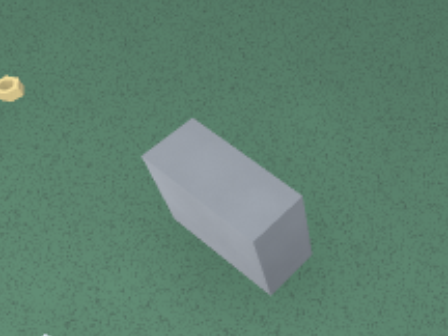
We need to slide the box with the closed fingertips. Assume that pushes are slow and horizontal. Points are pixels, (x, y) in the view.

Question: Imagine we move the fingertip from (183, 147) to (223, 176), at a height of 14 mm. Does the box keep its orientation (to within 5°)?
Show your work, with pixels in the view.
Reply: In the view, it goes mostly right.
The center of mass is at (232, 208). Projected to the push's height, it's at (237, 221).
The push's line passes above the center of mass.
Pushing right, above the center of mass, turns it clockwise.
Answer: No
